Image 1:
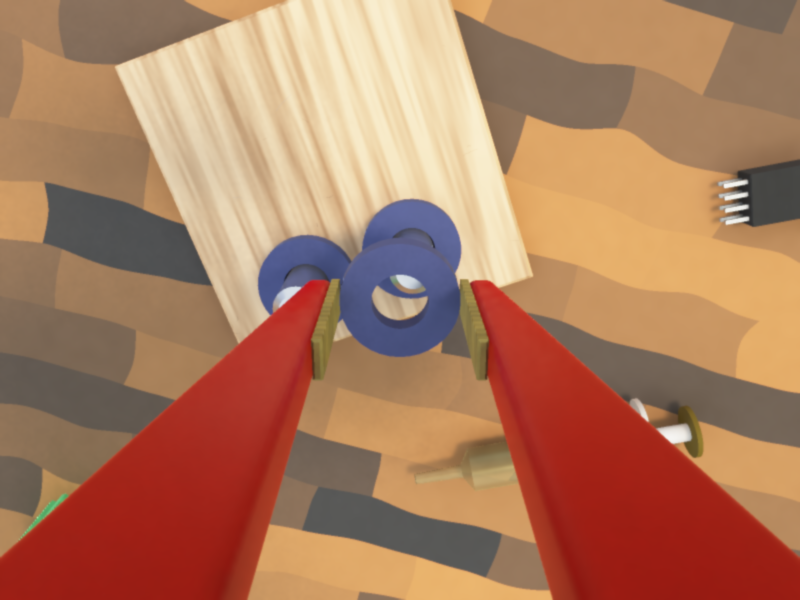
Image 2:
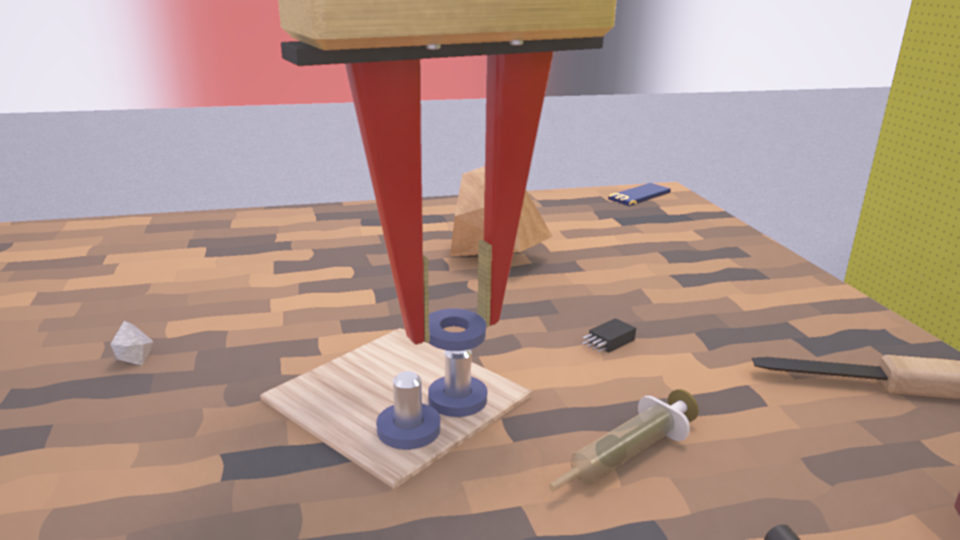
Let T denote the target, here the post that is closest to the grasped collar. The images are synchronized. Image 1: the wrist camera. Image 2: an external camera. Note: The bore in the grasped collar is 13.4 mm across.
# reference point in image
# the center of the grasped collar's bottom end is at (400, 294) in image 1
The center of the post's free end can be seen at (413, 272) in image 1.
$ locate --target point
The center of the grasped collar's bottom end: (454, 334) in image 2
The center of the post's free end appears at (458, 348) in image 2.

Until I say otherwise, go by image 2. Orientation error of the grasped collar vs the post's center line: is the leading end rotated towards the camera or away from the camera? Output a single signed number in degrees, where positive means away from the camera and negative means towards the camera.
3

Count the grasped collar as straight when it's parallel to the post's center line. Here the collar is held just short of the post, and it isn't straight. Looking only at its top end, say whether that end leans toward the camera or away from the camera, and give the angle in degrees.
Toward the camera, 3°

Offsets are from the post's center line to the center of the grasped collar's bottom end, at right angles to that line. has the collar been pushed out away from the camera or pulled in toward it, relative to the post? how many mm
pulled in toward the camera, 3.9 mm

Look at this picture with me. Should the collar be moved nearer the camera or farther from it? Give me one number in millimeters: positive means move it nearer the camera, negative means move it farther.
-3.9 mm

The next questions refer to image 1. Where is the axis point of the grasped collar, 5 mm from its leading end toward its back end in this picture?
(400, 301)

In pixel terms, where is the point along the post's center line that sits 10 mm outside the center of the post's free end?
(413, 283)

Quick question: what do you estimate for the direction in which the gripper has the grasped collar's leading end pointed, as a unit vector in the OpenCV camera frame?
[0.00, -0.36, 0.93]

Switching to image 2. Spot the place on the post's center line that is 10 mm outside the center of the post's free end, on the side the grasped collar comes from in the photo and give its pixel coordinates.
(458, 329)

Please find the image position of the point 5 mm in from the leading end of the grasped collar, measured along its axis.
(454, 324)

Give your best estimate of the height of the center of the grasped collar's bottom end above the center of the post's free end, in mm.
9.6 mm

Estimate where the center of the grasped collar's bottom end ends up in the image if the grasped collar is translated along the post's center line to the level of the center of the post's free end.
(454, 353)

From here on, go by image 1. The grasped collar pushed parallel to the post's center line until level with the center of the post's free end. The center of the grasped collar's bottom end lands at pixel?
(400, 282)

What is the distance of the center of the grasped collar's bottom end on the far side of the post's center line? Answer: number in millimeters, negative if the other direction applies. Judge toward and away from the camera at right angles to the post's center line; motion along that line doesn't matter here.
2.6

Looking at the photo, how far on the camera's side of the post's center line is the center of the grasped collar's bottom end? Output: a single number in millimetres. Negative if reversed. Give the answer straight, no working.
-2.6
